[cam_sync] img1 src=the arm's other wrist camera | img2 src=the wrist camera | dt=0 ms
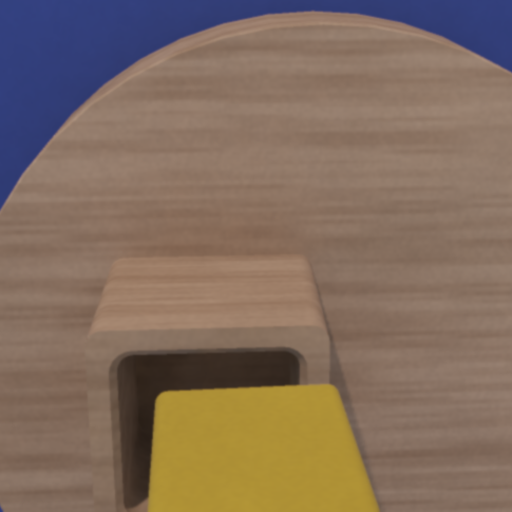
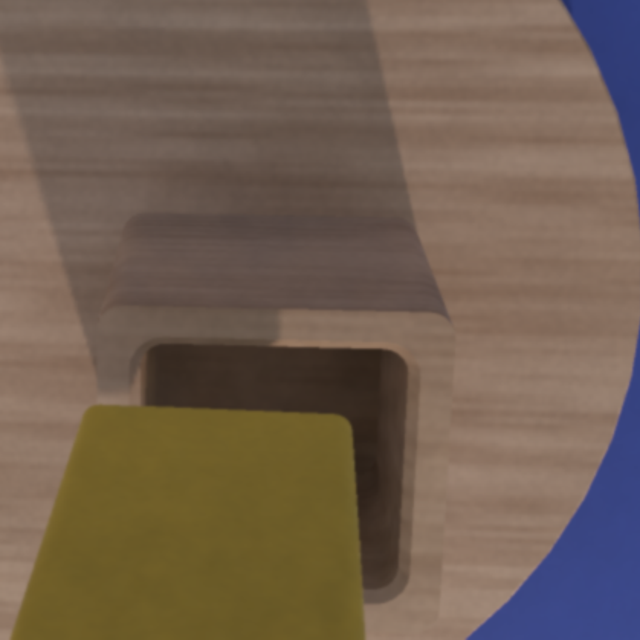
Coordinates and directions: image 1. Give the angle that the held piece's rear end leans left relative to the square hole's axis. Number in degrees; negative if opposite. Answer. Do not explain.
-2

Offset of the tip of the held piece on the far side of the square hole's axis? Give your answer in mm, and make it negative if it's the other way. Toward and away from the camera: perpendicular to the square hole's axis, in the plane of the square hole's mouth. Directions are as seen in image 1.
-0.5

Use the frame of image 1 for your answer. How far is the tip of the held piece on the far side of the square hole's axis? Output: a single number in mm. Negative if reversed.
-0.5

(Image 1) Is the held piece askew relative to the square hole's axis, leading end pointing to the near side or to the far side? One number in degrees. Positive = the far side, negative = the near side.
2

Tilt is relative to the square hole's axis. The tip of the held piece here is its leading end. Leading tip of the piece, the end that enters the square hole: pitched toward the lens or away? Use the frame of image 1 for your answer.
Away
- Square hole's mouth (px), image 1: (210, 439)
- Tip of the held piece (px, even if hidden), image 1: (248, 467)
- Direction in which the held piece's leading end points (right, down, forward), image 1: [-0.10, -0.23, 0.97]
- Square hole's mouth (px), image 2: (271, 473)
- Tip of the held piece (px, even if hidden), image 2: (215, 523)
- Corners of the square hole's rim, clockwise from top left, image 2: (139, 346), (410, 353), (398, 595), (139, 586)
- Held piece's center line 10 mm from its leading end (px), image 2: (206, 599)
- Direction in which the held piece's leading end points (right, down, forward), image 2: [0.10, -0.30, 0.95]
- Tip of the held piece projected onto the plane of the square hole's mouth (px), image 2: (217, 477)
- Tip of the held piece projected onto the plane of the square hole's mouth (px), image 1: (247, 434)

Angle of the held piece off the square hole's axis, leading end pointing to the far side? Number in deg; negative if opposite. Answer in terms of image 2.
-2

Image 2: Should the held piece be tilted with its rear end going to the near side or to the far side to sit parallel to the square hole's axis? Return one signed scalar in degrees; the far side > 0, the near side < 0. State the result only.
-2

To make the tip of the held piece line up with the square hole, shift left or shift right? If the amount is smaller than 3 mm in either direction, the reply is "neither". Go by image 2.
Right

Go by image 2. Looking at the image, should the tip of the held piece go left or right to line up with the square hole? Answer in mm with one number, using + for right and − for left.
4.2
